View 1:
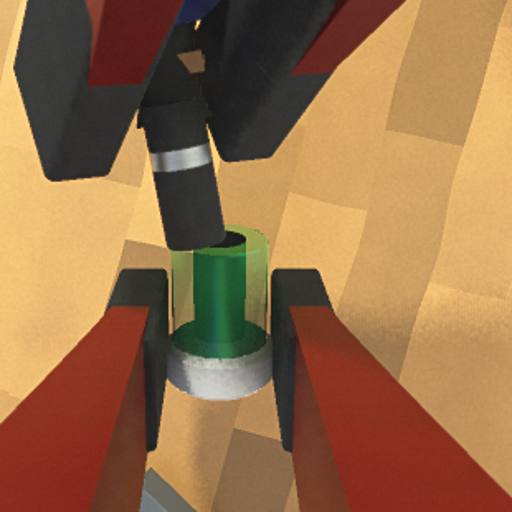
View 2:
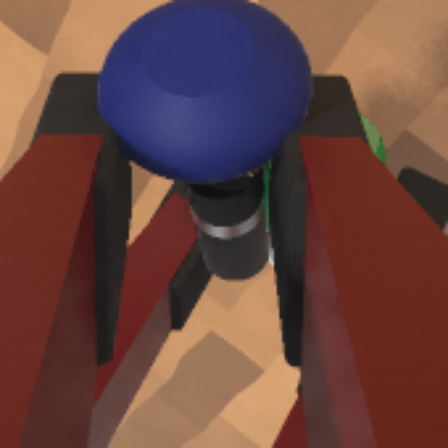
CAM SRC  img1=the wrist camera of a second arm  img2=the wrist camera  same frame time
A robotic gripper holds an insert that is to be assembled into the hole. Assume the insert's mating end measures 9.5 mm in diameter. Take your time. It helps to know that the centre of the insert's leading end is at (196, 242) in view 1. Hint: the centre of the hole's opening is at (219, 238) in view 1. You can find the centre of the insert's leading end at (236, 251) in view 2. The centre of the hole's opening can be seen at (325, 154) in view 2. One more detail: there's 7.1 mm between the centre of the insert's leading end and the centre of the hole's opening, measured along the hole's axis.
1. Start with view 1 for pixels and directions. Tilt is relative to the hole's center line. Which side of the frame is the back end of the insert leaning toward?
Left

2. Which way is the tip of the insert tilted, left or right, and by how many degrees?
Right, 9.6 degrees

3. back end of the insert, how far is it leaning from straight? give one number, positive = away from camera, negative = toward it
+5.5°

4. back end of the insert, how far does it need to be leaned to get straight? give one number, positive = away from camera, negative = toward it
-5.5°

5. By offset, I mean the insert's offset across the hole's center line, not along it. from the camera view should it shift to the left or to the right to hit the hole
to the right

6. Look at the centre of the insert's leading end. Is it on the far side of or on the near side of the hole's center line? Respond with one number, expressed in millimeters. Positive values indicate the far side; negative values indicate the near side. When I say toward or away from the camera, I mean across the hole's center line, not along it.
-22.0

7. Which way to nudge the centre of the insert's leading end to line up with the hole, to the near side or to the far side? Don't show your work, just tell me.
Far side

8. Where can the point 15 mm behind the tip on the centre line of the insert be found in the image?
(179, 148)

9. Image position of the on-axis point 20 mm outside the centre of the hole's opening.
(219, 132)

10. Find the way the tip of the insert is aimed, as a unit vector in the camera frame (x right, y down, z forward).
[0.17, 0.95, 0.25]

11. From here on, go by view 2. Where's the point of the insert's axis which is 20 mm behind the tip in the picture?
(221, 175)

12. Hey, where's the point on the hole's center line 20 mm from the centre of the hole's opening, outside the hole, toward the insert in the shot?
(336, 96)

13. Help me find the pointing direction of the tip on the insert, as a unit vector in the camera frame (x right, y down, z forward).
[0.12, 0.60, 0.79]

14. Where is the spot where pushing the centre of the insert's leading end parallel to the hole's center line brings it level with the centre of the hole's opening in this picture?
(235, 268)

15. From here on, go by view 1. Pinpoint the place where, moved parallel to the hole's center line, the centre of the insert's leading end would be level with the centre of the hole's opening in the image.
(197, 284)
